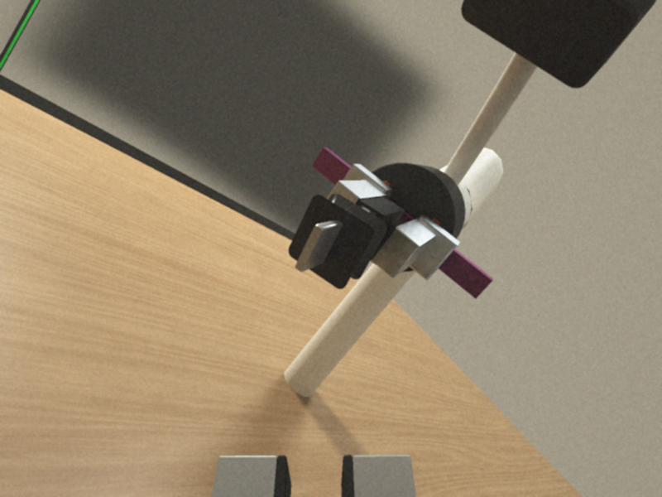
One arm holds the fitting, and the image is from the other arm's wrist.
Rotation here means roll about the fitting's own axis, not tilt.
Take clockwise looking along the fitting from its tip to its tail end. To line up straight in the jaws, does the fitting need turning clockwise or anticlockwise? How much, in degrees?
8° clockwise
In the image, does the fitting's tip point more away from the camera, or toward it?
toward
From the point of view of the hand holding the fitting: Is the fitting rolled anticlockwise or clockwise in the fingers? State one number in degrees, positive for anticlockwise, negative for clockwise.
-8
